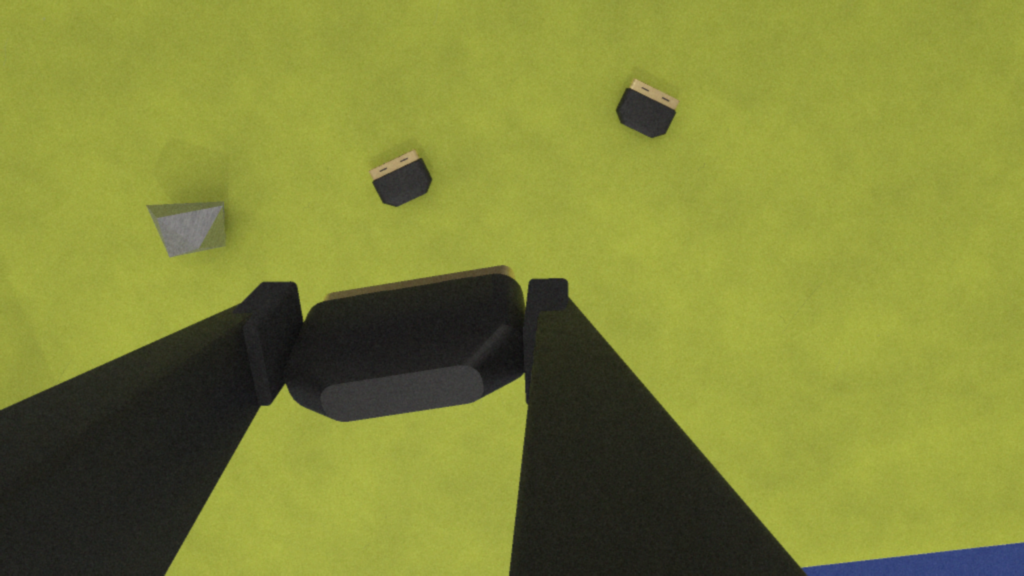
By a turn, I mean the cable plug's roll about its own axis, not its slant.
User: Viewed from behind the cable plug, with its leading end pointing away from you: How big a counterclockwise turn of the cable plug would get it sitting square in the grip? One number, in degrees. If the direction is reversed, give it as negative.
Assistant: -7
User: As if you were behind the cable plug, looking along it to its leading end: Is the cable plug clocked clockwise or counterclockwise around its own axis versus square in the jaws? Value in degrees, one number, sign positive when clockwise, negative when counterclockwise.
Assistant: -7
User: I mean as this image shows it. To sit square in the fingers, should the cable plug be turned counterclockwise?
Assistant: no
